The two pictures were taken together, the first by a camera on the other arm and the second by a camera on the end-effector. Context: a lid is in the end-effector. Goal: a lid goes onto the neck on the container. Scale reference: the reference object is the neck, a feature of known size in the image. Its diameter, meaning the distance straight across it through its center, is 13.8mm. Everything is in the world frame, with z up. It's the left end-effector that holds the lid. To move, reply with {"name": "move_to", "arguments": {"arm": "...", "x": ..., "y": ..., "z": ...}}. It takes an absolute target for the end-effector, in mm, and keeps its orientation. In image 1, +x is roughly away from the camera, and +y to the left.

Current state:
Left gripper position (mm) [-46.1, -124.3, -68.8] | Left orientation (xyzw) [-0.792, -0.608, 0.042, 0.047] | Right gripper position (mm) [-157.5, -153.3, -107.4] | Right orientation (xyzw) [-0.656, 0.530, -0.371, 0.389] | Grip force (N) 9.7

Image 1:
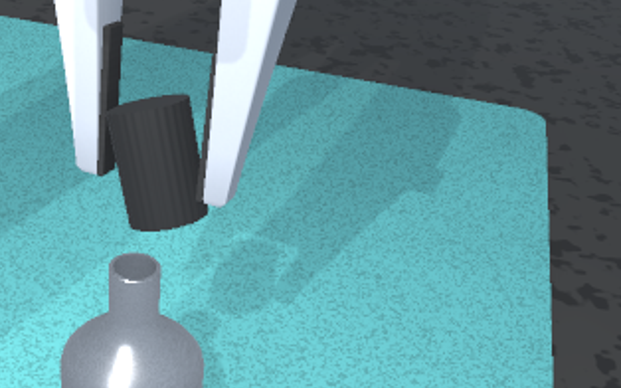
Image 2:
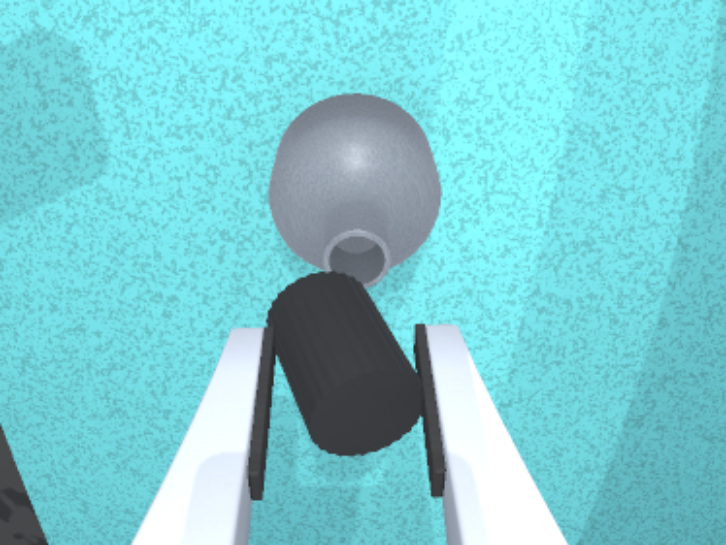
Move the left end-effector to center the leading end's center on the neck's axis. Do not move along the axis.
{"name": "move_to", "arguments": {"arm": "left", "x": -47.8, "y": -116.2, "z": -68.8}}
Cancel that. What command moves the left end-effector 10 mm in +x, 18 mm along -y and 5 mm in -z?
{"name": "move_to", "arguments": {"arm": "left", "x": -36.1, "y": -142.3, "z": -73.8}}
